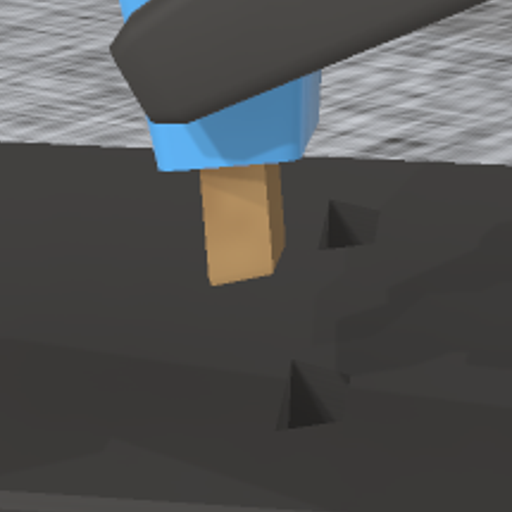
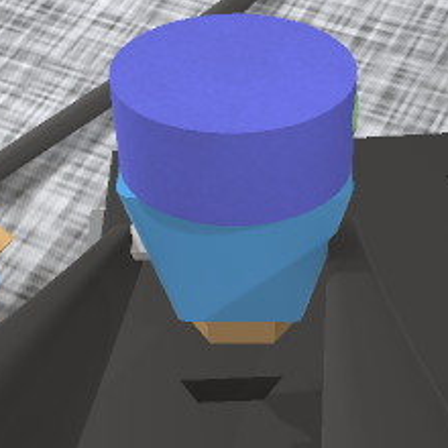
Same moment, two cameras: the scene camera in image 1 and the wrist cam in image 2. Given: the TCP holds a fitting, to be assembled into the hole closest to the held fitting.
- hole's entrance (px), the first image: [315, 395]
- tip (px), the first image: [250, 262]
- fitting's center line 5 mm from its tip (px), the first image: [243, 179]
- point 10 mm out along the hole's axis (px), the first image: [324, 232]
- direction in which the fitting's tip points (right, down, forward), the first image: [0.11, 0.96, 0.24]
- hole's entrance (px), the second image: [231, 389]
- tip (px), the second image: [241, 333]
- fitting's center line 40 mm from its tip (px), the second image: [234, 102]
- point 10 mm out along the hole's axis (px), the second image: [223, 351]
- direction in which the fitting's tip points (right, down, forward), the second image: [0.00, 0.76, 0.65]
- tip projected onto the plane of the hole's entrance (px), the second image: [247, 362]
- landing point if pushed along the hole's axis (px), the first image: [244, 380]
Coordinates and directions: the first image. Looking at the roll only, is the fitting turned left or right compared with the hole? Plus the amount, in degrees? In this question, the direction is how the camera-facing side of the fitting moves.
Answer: left, 1°
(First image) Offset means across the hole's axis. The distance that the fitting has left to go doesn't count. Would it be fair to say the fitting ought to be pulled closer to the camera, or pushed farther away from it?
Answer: pulled
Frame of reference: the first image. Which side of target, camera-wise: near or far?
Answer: Far.
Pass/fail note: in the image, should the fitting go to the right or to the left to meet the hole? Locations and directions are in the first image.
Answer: To the right
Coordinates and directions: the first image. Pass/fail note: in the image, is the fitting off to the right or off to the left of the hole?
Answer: Off to the left
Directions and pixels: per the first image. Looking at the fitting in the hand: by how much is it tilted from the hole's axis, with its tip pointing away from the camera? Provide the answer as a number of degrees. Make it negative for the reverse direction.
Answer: -5
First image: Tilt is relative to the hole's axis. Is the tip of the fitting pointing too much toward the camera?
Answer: Yes
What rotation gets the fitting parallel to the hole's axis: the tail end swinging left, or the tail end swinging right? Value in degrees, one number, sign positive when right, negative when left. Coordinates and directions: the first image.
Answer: 7
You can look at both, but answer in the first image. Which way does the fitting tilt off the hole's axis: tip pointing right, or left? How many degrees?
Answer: right, 7°
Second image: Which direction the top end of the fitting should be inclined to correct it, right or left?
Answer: It should be inclined to the left.
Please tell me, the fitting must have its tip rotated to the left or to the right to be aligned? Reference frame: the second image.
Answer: To the right.
